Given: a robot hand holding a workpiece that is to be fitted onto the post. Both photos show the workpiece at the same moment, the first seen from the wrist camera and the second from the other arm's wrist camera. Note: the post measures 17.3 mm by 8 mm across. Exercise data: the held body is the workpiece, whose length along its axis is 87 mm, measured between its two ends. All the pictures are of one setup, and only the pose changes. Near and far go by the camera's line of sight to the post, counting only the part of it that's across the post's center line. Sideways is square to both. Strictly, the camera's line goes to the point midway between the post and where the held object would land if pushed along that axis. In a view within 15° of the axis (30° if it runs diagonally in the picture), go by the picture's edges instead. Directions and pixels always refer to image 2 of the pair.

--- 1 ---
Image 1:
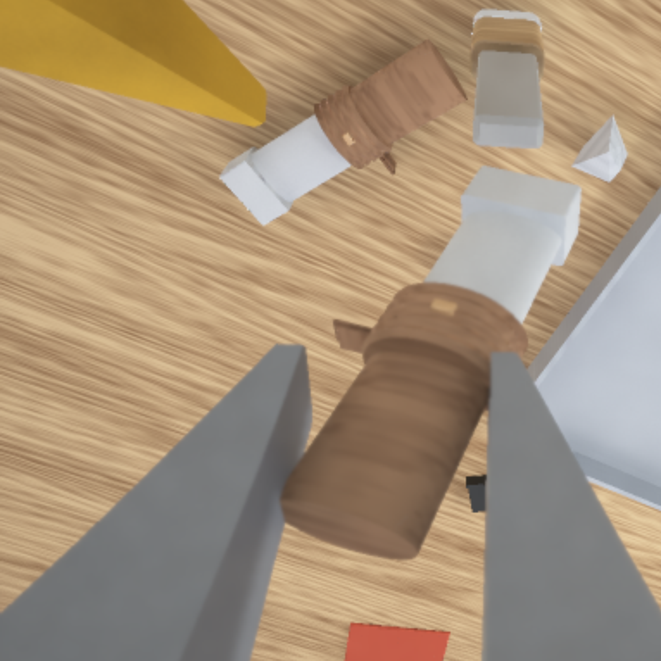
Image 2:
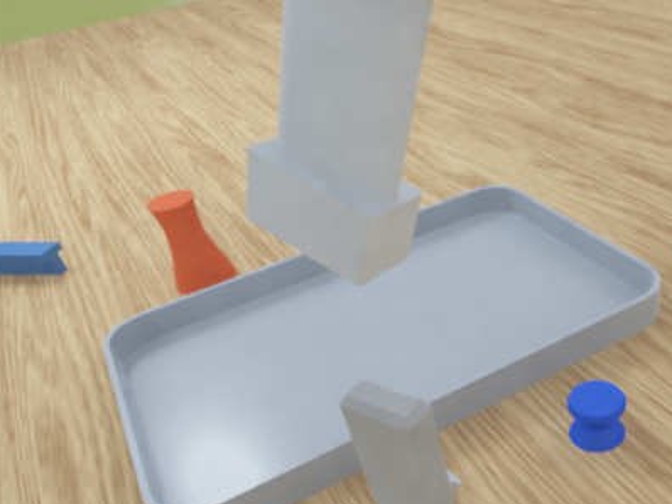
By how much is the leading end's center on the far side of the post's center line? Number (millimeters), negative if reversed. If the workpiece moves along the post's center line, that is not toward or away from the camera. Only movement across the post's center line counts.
5.6

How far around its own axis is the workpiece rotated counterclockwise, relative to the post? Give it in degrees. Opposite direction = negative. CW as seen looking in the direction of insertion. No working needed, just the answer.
1

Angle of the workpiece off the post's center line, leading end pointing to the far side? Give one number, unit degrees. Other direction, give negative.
9

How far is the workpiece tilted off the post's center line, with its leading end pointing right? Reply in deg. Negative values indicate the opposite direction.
-20

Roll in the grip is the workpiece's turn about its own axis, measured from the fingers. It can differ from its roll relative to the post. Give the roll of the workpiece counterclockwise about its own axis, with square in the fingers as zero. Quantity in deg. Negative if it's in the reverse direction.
3
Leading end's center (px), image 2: [329, 239]

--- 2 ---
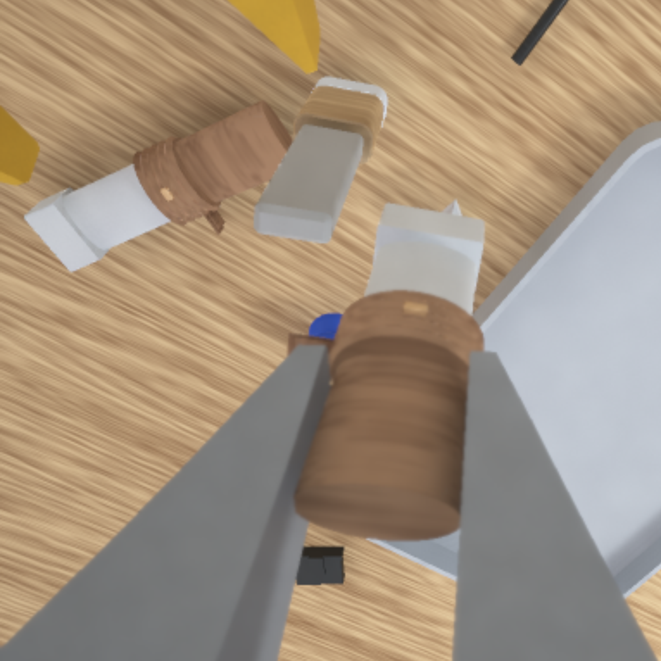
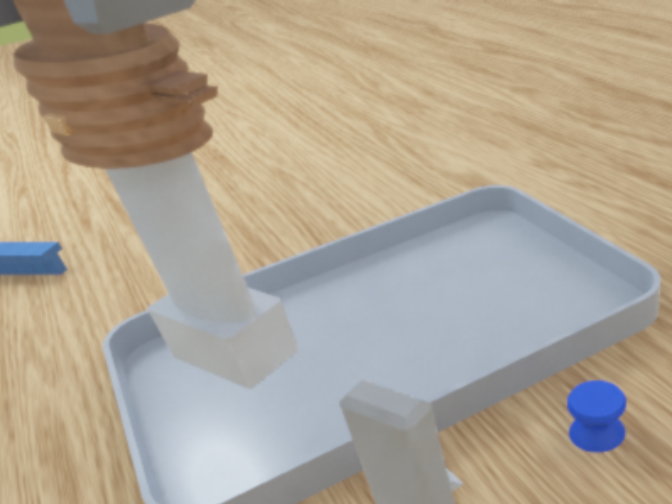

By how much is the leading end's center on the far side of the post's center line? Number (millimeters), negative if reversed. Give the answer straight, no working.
23.5

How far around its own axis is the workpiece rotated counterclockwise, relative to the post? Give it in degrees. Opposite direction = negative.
0

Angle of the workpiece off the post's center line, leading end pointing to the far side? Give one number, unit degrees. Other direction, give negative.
1

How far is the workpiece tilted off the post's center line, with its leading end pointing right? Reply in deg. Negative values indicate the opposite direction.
0

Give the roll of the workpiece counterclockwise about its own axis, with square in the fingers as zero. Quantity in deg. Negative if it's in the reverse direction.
-8
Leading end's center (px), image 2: [236, 353]
